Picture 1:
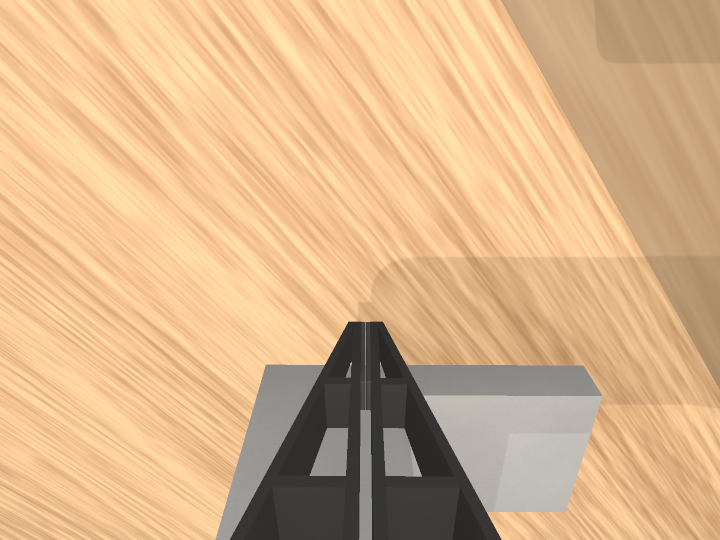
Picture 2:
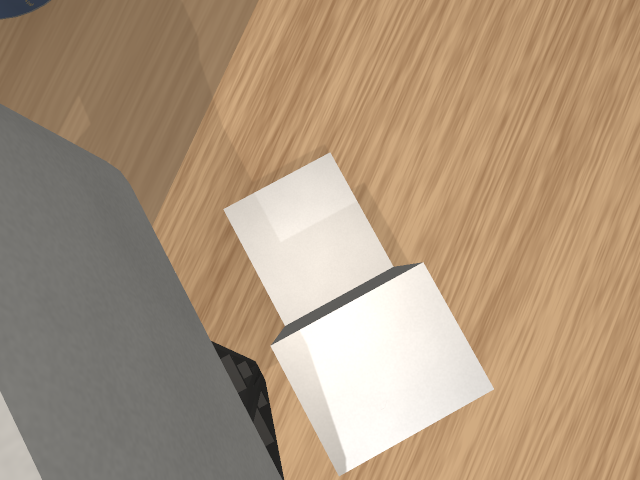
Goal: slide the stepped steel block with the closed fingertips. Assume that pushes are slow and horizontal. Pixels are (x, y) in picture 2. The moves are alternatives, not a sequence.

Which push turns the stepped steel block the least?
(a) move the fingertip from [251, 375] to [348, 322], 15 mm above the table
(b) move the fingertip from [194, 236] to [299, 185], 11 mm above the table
(a)
